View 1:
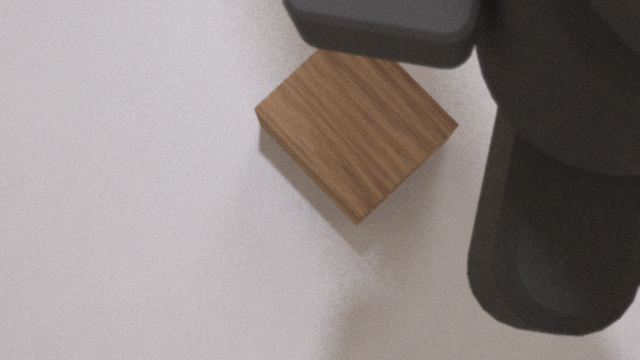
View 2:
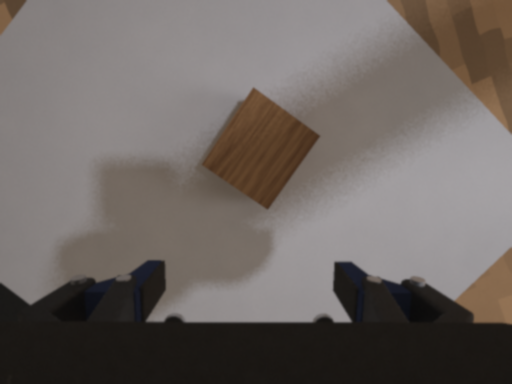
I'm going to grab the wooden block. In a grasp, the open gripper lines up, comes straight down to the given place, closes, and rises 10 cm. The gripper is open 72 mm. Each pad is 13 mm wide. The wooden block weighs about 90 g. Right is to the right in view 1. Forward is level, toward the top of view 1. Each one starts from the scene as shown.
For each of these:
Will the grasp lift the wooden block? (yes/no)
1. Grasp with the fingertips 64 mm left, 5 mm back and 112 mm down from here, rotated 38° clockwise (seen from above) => no
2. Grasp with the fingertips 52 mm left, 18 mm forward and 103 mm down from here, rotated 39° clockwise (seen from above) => yes
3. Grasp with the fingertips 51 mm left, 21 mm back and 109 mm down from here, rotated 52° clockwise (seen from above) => no
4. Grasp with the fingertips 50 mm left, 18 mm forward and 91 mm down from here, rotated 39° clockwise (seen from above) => yes
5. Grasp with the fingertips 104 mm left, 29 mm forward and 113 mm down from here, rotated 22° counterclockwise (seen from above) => no
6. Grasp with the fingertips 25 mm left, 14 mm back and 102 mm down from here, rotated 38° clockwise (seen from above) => no
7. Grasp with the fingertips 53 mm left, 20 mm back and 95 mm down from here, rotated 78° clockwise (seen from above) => no
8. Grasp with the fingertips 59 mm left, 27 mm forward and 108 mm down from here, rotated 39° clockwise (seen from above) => yes
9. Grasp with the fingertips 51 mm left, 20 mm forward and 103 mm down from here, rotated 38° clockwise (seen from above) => yes
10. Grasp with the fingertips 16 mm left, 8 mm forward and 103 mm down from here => no
